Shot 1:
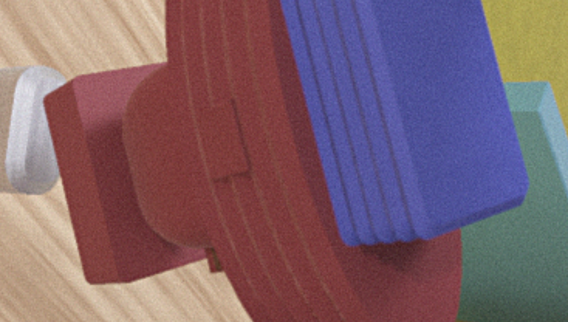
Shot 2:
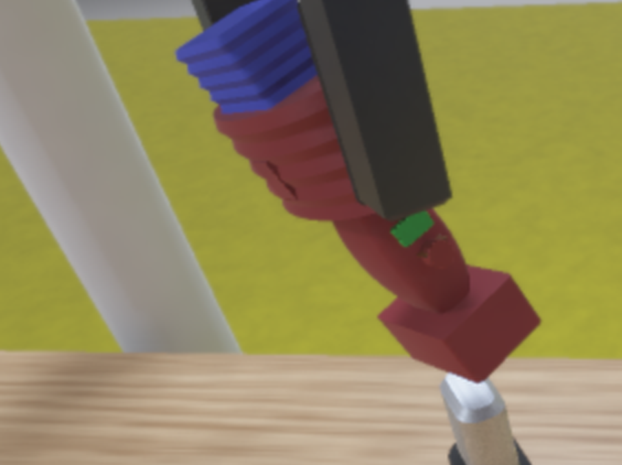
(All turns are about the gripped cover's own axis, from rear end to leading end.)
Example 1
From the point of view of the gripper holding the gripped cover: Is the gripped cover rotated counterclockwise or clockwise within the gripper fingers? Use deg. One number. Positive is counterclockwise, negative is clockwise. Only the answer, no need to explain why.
10
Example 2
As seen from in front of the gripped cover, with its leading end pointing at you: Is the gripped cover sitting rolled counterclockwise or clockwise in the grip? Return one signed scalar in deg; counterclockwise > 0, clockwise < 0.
-10
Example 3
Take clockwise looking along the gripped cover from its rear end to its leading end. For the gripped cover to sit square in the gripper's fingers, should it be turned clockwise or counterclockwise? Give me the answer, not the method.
Clockwise
